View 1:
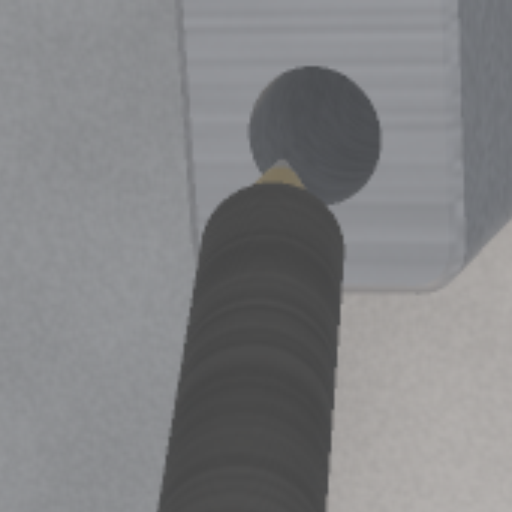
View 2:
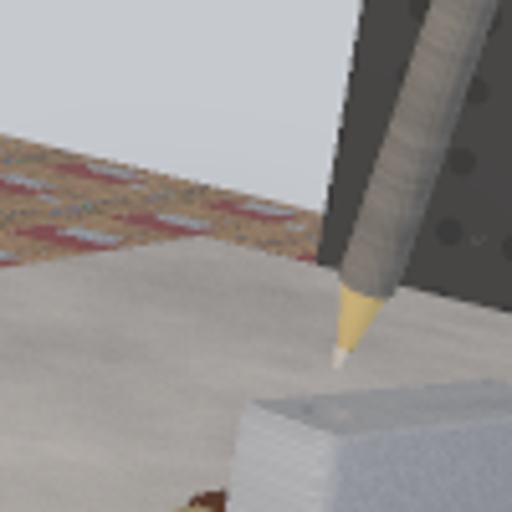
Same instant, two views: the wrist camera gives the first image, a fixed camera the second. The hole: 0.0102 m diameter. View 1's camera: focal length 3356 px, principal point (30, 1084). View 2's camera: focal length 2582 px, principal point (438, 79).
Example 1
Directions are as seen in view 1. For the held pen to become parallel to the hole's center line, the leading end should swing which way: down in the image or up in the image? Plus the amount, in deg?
Down, 5°
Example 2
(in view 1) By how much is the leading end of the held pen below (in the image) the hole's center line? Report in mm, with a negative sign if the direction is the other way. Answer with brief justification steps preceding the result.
Leading end at (282, 166), hole at (314, 136)
Gap along the axis ≈ 7.7 mm
Pushed straight in, it lands at (315, 139)
Its miss has a component of 2.4 px down in the image
Scale that way ≈ 13.68 px/mm
Offset = 2.4 / 13.68 = 0.2 mm
=> 0.2
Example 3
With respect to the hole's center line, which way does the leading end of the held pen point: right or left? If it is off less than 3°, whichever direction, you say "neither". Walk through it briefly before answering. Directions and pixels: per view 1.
Leading end at (282, 166)
50 mm back along its center line: (246, 469)
If it were straight, that would be at (17, 382)
The difference has a component of 220.0 px right
At about 15.85 px/mm, that's 220.0 / 15.85 = 13.9 mm
Its tail end leans asin(13.9 / 50) = 16° that way, so its leading end points left
=> Left
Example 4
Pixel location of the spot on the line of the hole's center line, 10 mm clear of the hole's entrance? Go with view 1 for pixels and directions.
(271, 172)
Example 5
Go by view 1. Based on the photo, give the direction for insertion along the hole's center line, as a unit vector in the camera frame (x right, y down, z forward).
[0.38, -0.48, 0.80]
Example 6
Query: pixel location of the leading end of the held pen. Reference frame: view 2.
(338, 368)
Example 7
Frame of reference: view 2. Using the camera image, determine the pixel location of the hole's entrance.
(330, 413)
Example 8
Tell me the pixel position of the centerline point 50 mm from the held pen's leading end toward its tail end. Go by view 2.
(431, 96)
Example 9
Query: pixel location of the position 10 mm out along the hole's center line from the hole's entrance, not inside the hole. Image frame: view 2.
(341, 354)
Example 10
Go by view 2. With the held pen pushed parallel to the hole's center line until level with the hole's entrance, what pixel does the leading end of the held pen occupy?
(329, 413)
